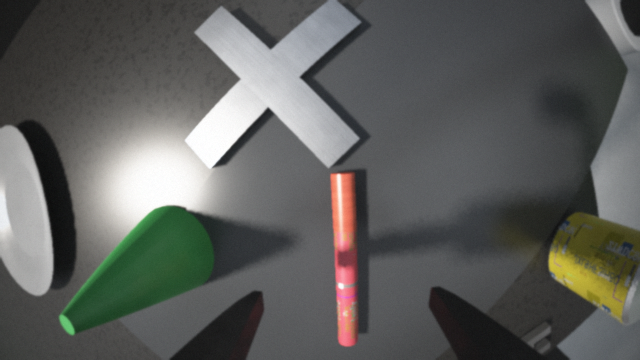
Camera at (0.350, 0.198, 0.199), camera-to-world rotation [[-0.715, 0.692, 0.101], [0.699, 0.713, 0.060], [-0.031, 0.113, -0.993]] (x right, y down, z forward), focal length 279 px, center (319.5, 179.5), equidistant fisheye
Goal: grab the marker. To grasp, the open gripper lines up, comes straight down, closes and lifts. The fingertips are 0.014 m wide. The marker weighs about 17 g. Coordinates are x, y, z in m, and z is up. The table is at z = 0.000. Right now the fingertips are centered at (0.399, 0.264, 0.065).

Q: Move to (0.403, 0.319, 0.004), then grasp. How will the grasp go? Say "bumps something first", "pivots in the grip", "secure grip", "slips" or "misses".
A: secure grip
